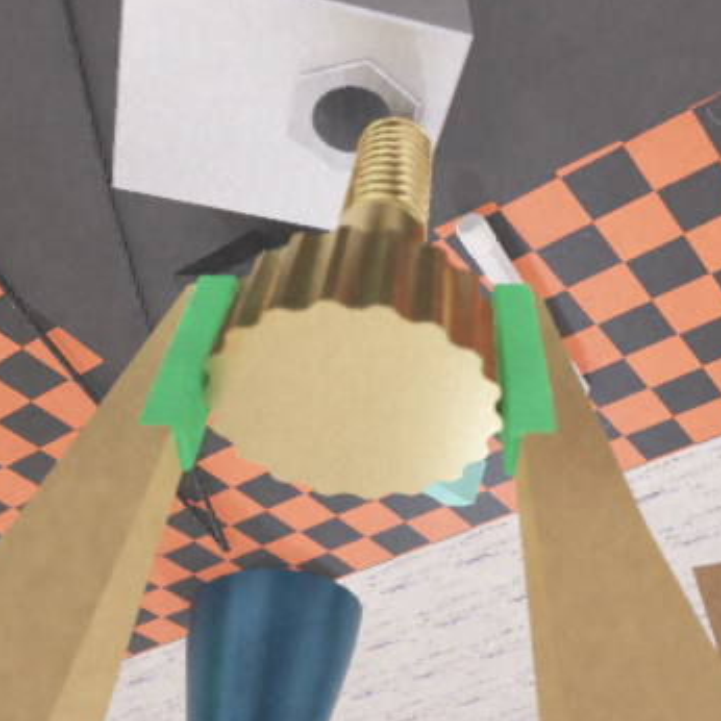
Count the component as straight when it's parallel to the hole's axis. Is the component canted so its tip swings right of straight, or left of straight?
Right
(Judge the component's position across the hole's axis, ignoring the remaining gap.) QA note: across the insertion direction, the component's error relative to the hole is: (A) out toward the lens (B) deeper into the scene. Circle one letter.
B
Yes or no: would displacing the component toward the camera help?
Yes
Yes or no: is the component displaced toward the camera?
No
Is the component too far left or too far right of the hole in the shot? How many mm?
Right, 10.0 mm
